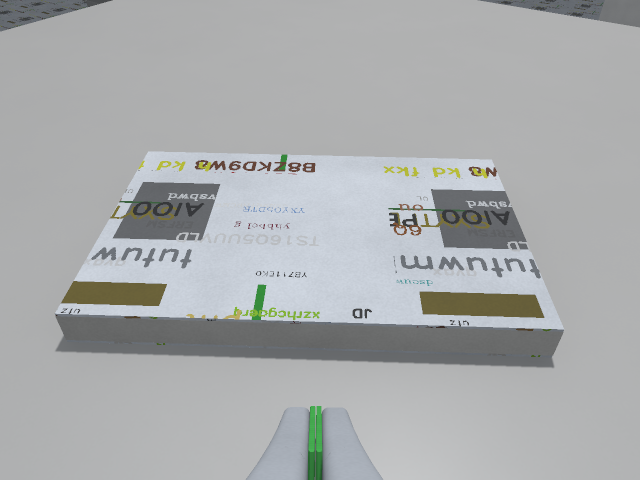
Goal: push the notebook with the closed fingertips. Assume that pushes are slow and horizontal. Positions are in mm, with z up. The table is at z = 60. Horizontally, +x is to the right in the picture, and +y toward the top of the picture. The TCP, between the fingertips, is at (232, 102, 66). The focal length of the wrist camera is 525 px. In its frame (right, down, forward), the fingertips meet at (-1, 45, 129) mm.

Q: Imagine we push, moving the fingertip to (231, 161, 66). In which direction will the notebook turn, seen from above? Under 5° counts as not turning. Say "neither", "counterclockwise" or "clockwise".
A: neither

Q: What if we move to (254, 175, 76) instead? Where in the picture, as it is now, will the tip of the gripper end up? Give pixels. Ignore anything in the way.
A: (382, 213)

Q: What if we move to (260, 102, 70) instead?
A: (431, 414)

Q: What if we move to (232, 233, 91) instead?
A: (317, 99)

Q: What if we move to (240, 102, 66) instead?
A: (347, 422)

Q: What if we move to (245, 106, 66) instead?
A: (366, 409)
